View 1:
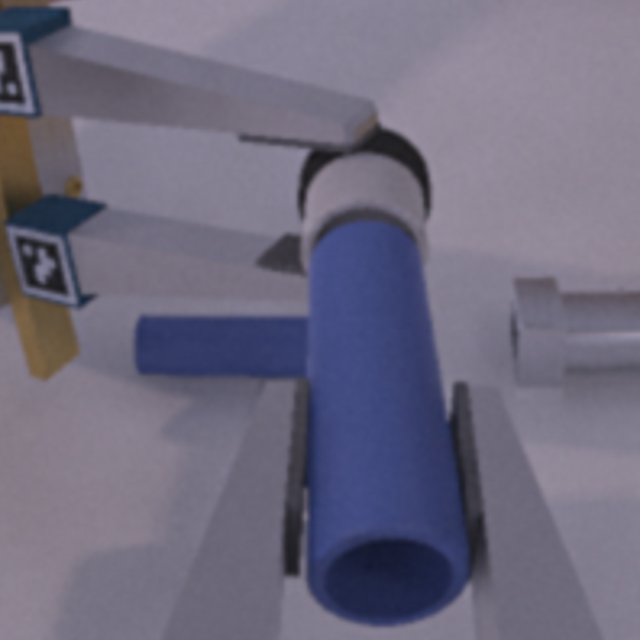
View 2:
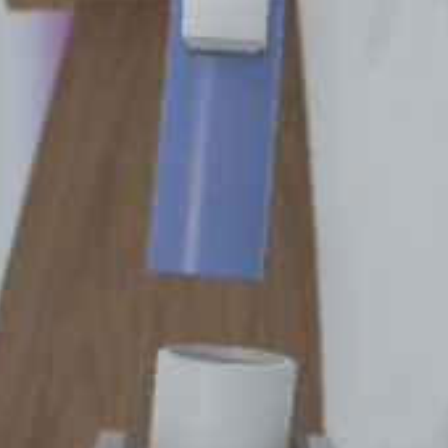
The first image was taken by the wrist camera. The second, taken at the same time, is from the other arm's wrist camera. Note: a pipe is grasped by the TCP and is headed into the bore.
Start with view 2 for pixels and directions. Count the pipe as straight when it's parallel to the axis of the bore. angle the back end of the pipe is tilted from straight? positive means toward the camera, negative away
-2°

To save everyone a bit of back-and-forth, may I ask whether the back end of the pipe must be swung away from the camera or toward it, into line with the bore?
Toward

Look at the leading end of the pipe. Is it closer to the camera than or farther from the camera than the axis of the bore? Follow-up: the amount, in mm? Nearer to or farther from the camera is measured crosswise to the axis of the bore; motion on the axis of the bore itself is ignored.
farther, 0.3 mm

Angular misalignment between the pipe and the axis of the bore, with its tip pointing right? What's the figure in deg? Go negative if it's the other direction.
0
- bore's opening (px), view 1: [365, 255]
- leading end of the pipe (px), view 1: [366, 270]
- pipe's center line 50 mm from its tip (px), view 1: [386, 549]
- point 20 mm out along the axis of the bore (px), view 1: [365, 336]
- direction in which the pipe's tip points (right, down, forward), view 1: [0.01, -0.43, 0.90]
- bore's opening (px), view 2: [227, 355]
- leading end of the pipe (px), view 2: [204, 275]
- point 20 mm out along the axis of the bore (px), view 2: [240, 206]
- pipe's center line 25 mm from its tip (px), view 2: [220, 92]
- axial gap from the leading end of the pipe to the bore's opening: 10.4 mm
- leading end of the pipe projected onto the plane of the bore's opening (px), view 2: [197, 352]
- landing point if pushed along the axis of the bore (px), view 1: [365, 231]

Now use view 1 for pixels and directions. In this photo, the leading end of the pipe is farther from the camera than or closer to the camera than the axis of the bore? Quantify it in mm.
closer, 4.1 mm
